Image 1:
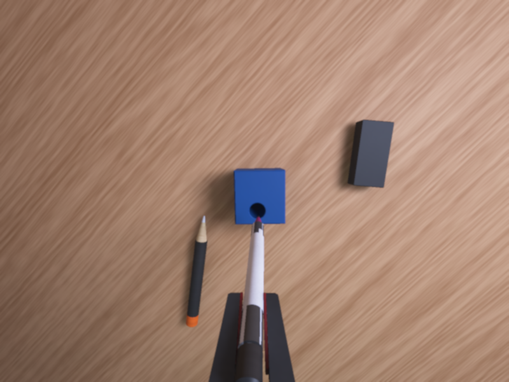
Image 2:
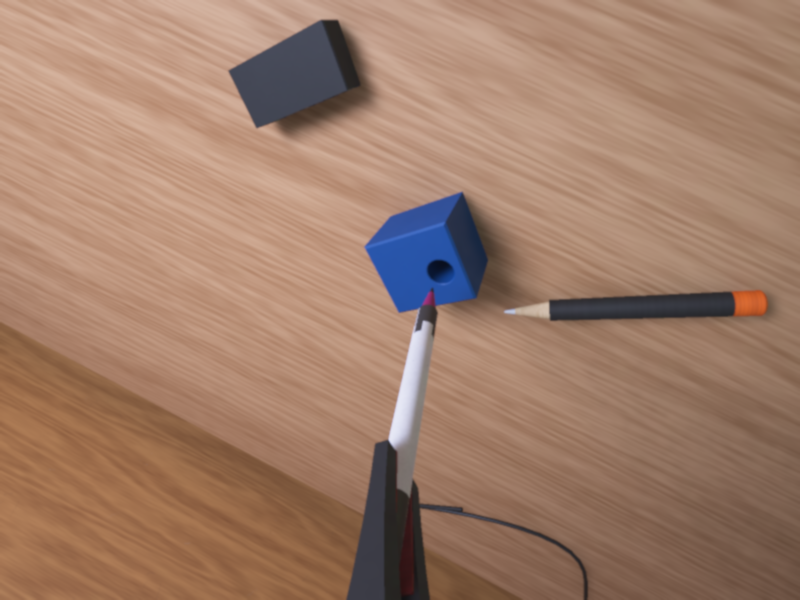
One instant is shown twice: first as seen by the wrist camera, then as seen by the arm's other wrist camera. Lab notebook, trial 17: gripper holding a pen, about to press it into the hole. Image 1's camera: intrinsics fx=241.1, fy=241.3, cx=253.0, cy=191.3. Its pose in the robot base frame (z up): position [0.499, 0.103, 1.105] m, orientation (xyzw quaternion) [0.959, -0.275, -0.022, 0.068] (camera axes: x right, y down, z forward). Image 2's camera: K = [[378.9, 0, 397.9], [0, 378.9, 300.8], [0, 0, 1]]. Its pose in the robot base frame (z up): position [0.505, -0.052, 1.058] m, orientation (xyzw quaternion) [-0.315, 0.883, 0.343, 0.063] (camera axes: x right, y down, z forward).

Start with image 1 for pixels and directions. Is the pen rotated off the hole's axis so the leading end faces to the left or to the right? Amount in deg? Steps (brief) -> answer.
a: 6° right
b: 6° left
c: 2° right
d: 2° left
Leading end at [258, 216]
50 mm back along its center line: [256, 246]
If it were straight, that would be at [259, 234]
The difference has a component of 3.0 px to the left
At about 1.54 px/mm, that's 3.0 / 1.54 = 1.9 mm
Its back end leans asin(1.9 / 50) = 2° that way, so its leading end points to the right
Answer: c
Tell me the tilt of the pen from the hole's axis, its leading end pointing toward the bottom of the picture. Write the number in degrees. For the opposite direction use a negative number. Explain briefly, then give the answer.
Leading end at [258, 216]
50 mm back along its center line: [256, 246]
If it were straight, that would be at [259, 234]
The difference has a component of 11.4 px toward the bottom of the picture
At about 1.48 px/mm, that's 11.4 / 1.48 = 7.7 mm
Its back end leans asin(7.7 / 50) = 9° that way, so its leading end points toward the top of the picture
Answer: -9
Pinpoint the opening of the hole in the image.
[257, 210]
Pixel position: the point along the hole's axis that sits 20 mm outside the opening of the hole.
[257, 216]
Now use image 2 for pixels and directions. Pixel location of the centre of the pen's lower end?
[432, 288]
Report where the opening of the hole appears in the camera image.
[440, 272]
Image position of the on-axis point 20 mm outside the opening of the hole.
[430, 292]
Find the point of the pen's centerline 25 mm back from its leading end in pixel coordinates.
[426, 318]
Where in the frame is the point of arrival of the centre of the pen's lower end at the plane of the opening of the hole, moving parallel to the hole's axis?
[440, 270]
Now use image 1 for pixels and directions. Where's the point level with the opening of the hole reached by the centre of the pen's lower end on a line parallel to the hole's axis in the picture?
[258, 211]
